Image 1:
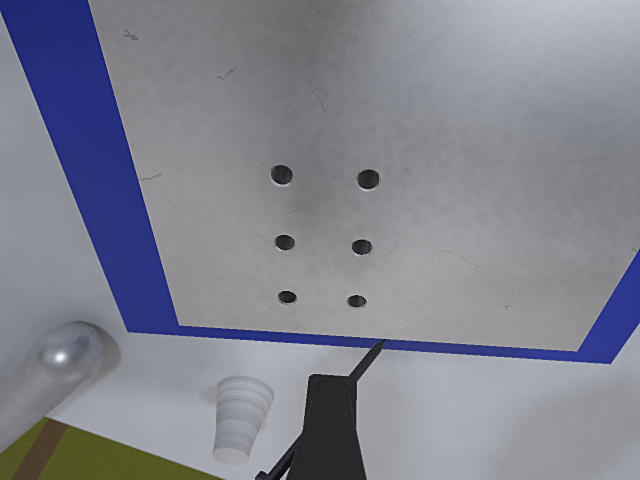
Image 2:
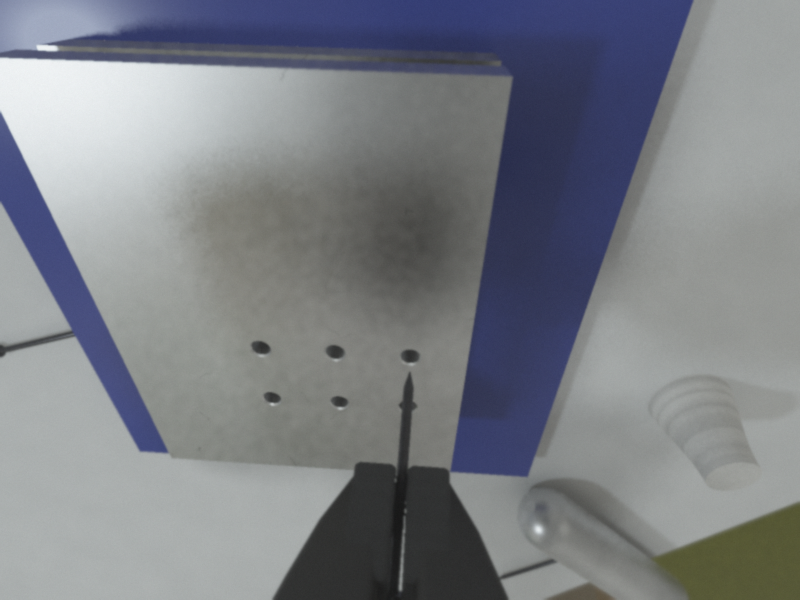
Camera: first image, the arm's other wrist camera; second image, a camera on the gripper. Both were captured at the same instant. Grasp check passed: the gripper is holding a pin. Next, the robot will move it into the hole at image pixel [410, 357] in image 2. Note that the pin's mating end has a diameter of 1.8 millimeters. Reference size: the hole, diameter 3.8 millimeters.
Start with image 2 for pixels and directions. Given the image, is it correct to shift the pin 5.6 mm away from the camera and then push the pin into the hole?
Not yet. Swing the pin's tail end 32.9 degrees towards the camera, pivoting on its tip. Then make that move, and push it straight in.
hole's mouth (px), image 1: (356, 302)
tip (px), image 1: (384, 339)
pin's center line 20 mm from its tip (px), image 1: (323, 415)
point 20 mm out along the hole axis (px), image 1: (355, 386)
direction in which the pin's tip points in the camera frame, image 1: [0.59, -0.45, 0.67]
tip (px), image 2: (409, 371)
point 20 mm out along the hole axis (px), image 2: (405, 444)
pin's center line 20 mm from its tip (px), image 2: (400, 497)
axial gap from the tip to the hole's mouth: 9.2 mm
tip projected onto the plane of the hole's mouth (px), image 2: (411, 336)
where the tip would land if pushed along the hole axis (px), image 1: (382, 304)
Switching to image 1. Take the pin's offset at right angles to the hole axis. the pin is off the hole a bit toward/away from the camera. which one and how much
away, 0.7 mm
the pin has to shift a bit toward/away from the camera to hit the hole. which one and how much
toward, 0.7 mm
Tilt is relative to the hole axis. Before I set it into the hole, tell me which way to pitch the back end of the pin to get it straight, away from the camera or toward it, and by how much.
Away from the camera by 5.2°
